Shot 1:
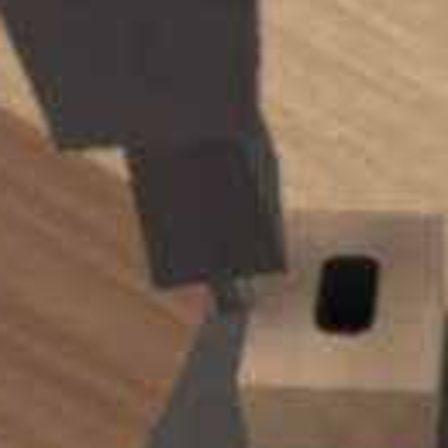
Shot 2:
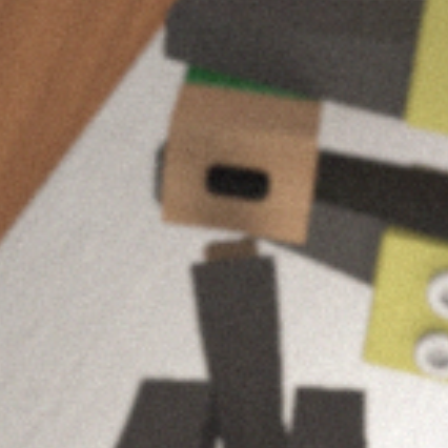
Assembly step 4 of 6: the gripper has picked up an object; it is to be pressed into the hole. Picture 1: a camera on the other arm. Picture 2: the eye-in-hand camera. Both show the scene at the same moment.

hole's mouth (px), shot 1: (347, 294)
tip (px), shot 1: (234, 279)
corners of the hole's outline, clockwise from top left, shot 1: (323, 255), (380, 257), (372, 335), (312, 332)
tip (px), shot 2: (231, 249)
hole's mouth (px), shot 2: (237, 182)
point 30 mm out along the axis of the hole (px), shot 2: (195, 377)
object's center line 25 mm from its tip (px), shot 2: (251, 421)
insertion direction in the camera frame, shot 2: [0.07, -0.52, 0.85]
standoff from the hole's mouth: 1.2 mm
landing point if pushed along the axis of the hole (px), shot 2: (232, 243)
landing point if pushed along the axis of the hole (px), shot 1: (236, 291)

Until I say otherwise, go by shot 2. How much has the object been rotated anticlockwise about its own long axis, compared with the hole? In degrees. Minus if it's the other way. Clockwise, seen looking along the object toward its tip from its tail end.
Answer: 10

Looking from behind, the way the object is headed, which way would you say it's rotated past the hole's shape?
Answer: Counterclockwise.

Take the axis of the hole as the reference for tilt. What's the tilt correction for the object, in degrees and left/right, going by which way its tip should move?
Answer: 11° right

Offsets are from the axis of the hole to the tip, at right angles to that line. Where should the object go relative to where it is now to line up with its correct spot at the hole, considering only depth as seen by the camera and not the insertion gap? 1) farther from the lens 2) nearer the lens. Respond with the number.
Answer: 2

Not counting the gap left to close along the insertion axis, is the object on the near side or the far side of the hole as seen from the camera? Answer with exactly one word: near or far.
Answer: far
